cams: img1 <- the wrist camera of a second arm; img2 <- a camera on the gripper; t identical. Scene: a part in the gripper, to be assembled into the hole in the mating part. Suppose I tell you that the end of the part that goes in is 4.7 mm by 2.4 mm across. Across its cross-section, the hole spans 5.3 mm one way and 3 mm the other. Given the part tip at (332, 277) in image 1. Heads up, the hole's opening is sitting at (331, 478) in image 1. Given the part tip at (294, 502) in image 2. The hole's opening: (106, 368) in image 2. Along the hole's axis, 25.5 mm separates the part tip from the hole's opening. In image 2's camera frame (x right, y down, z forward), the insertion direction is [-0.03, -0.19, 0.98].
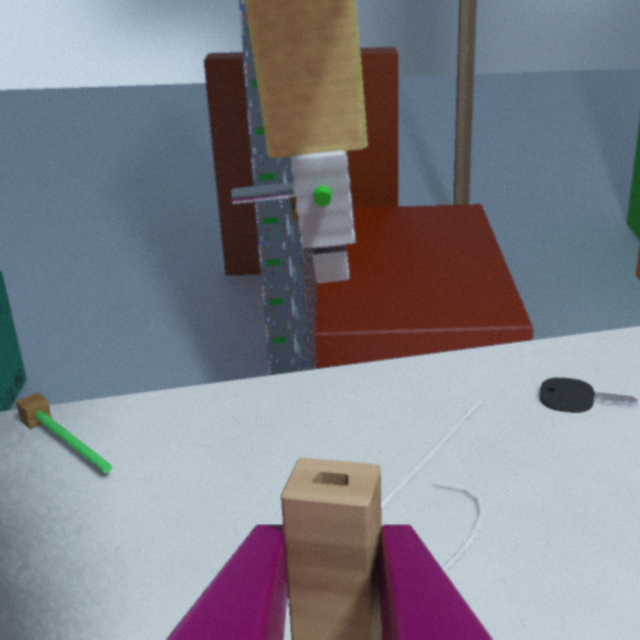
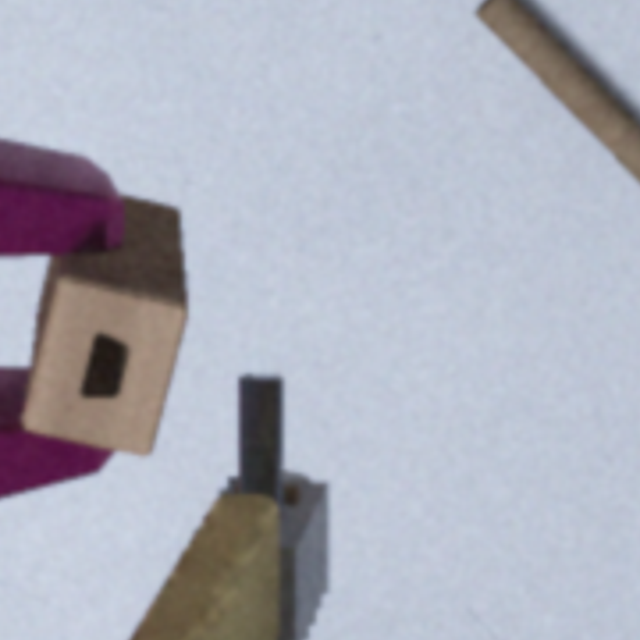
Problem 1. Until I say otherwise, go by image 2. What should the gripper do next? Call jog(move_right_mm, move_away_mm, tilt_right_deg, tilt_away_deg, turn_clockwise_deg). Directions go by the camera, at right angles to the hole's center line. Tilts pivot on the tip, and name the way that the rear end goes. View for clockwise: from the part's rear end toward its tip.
jog(-12.5, -2.4, 12, 5, 14)
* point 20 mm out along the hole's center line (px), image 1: (325, 350)
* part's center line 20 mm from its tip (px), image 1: (317, 148)
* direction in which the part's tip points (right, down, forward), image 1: [0.09, 0.81, 0.58]
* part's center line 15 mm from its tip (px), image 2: (258, 572)
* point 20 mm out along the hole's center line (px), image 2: (103, 456)
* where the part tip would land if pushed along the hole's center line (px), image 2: (272, 384)
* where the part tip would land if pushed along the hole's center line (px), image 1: (338, 431)
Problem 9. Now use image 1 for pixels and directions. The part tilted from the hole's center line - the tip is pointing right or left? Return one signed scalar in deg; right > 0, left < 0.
+4
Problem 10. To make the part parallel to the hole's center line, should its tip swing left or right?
left
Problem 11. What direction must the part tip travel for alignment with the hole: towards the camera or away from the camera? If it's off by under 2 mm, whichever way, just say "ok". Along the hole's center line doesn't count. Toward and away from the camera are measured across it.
towards
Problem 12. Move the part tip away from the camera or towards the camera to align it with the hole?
towards
